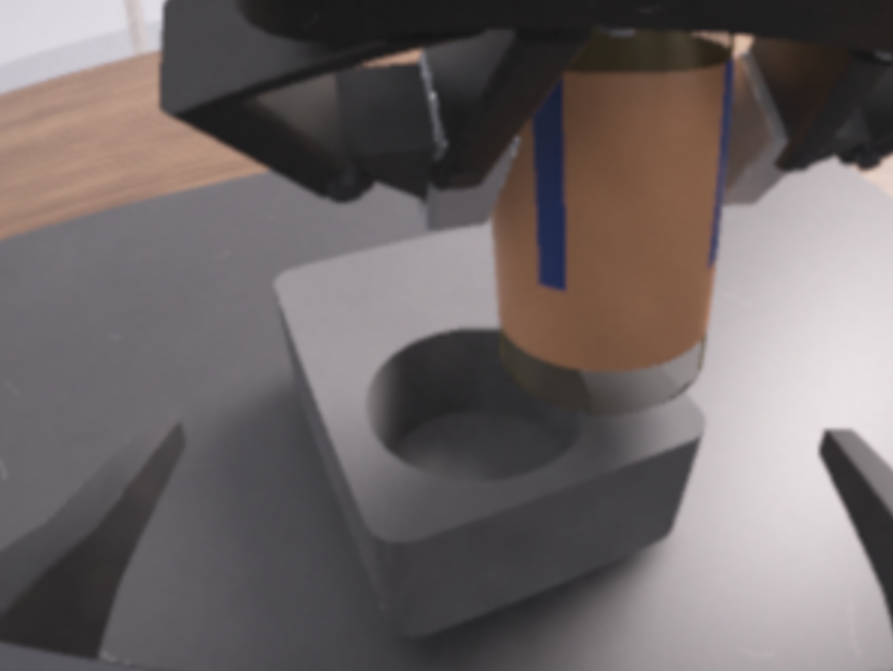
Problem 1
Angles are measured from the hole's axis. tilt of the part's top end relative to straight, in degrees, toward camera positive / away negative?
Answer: -3°

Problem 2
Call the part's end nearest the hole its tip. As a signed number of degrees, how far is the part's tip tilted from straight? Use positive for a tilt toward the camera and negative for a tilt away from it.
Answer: +3°

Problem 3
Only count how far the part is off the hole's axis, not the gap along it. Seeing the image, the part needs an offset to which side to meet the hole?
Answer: The left

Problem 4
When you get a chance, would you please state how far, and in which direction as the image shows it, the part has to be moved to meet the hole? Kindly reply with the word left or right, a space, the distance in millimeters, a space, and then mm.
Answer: left 23 mm

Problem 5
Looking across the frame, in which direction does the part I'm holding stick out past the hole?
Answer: To the right.

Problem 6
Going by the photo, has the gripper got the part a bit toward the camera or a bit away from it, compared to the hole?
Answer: A bit away from the camera, 4 mm.

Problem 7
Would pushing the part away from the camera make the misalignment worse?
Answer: Yes

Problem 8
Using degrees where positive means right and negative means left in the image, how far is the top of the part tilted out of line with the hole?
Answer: -5°

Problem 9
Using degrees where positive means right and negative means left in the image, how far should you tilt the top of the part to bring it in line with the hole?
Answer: 5°
